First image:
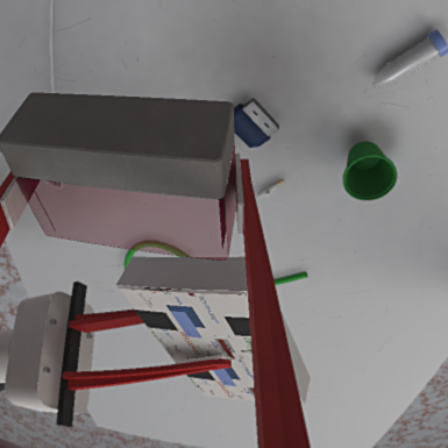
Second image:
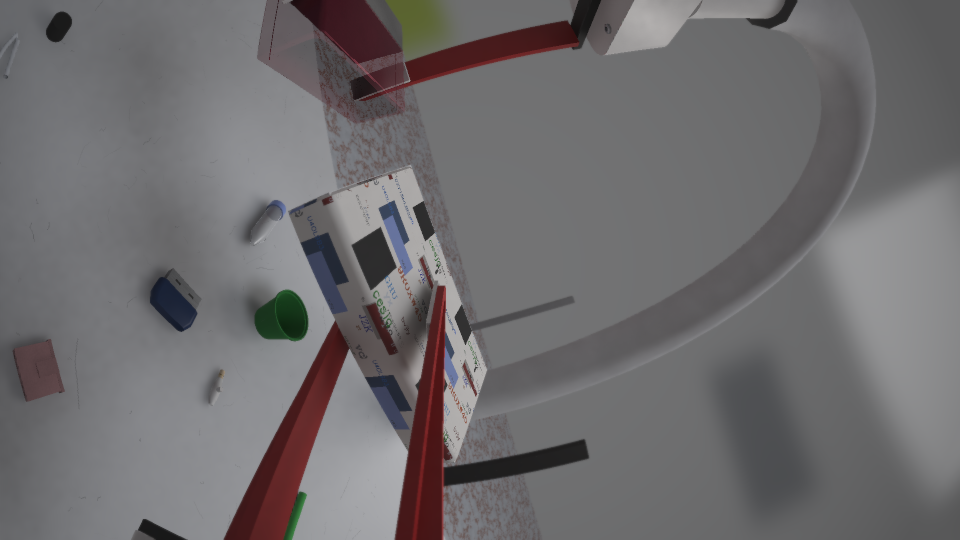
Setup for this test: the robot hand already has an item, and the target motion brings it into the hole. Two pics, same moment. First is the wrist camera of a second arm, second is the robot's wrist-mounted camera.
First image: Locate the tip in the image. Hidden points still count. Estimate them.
x=181, y=272
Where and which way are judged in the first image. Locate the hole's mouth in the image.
x=138, y=221
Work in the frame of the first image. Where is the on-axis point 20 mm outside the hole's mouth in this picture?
x=147, y=250
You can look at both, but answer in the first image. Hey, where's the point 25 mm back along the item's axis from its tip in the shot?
x=202, y=306
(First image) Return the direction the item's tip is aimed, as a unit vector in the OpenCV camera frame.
[-0.33, -0.84, -0.43]
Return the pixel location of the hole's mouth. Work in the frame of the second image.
x=341, y=87
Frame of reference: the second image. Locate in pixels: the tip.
x=357, y=183
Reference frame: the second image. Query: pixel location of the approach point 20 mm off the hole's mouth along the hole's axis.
x=341, y=134
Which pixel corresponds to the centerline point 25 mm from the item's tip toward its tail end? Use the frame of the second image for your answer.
x=380, y=242
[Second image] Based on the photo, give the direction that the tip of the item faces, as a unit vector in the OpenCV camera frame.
[-0.32, -0.90, -0.29]
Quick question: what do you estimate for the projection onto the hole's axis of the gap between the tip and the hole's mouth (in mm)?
37 mm
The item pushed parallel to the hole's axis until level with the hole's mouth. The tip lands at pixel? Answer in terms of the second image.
x=355, y=99
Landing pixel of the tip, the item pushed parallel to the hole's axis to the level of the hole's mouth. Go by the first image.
x=170, y=224
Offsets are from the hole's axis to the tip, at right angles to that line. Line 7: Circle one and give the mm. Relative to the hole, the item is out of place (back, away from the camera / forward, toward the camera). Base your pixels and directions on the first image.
Forward, toward the camera, 5 mm
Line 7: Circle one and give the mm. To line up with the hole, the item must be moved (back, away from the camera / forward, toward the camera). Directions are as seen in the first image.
Back, away from the camera, 5 mm
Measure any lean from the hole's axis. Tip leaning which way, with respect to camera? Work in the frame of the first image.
Away from the camera.
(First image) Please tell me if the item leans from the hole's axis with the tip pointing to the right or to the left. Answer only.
Left
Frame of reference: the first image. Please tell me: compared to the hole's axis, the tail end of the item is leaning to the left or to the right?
Right
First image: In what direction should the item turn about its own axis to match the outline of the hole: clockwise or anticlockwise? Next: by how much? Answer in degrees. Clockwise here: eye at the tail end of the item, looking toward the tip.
Clockwise, 7 degrees
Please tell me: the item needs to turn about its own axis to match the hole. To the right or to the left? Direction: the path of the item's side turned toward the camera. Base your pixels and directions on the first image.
Right
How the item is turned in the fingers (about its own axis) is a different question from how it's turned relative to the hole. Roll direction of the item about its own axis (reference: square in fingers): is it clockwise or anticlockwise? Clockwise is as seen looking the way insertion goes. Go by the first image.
Anticlockwise
